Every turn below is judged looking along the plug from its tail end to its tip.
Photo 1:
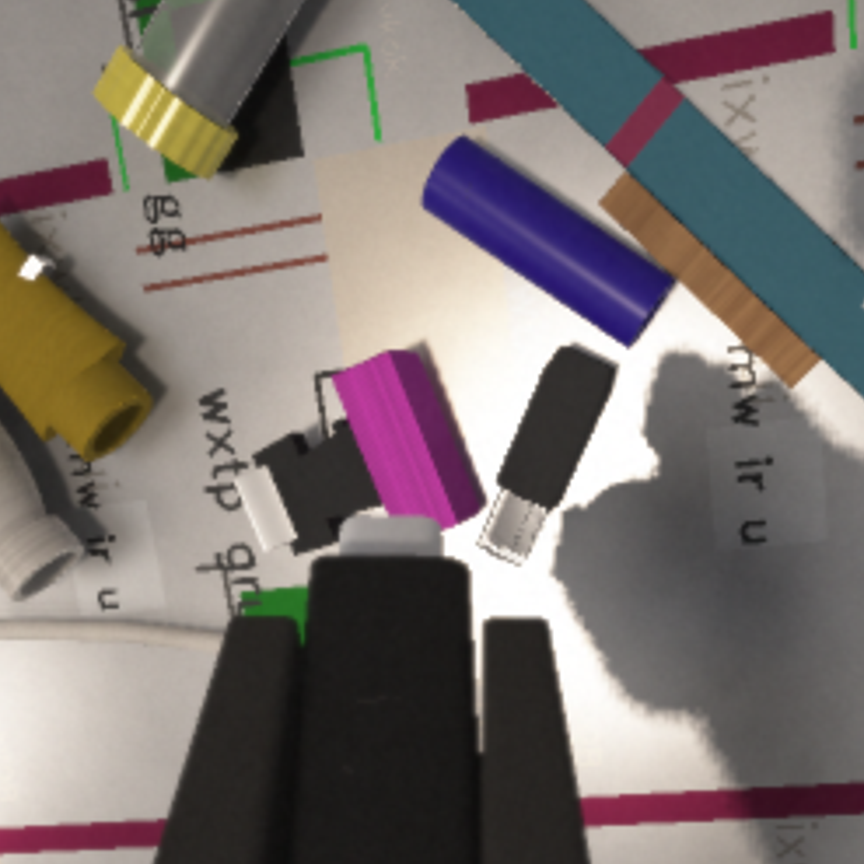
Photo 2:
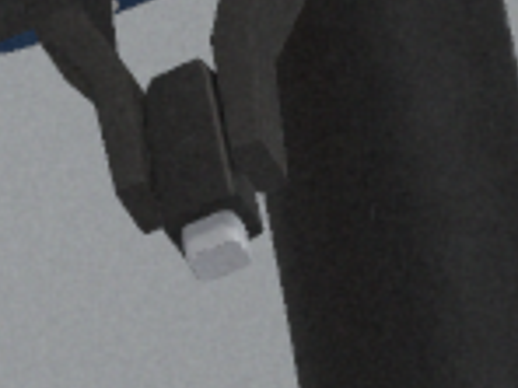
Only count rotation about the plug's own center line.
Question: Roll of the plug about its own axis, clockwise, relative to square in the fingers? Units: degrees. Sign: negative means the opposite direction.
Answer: 3.3
